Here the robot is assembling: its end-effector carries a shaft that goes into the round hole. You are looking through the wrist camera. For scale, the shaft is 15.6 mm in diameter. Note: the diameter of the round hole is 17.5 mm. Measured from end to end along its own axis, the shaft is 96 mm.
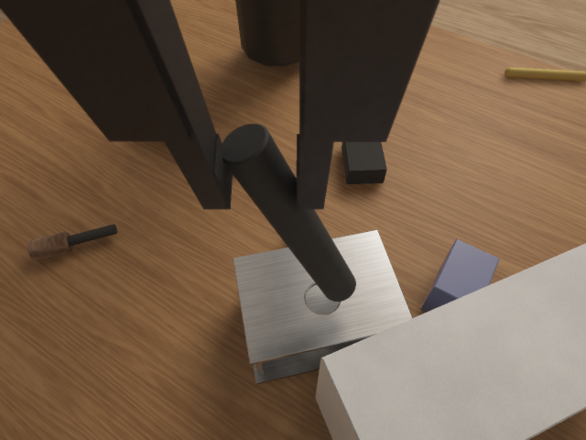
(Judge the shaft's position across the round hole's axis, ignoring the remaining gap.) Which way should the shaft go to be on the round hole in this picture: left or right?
left
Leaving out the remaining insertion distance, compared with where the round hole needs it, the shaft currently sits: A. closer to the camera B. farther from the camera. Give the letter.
A
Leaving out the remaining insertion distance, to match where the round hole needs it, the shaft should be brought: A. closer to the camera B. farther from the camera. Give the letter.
B
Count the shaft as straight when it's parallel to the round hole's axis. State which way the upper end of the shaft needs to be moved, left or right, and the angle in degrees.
Right, 21 degrees
